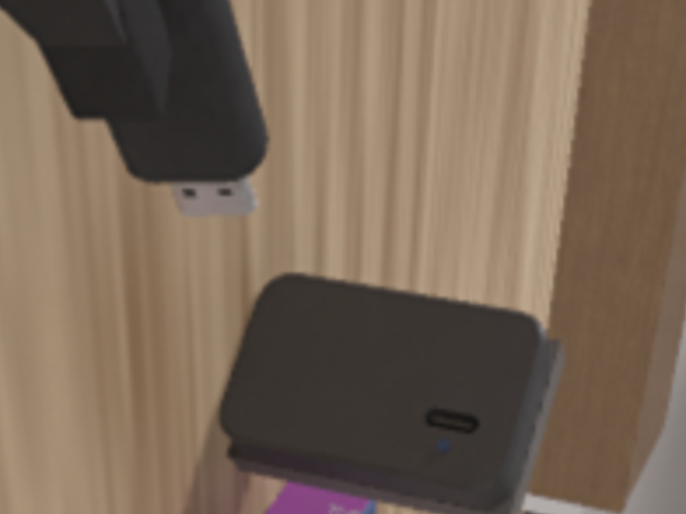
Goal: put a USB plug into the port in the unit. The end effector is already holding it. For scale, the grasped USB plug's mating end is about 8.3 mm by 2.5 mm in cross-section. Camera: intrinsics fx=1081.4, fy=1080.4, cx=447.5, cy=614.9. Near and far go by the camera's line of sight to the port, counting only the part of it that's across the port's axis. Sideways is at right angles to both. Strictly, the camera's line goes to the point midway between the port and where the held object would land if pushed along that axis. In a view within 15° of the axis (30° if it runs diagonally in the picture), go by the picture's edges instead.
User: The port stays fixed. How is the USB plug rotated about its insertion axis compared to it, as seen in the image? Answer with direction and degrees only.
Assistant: counterclockwise 15 degrees
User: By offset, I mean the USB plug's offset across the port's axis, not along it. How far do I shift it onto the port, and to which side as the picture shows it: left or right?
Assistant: 13.1 mm to the right
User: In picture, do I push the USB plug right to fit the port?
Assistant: Yes
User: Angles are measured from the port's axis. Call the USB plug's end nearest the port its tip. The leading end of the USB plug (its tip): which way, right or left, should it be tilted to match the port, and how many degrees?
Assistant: Right, 9°
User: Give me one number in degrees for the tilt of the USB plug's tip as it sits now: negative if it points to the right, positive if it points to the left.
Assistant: +9°
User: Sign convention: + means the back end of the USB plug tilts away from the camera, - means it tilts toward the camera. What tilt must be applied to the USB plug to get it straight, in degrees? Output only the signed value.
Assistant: -7
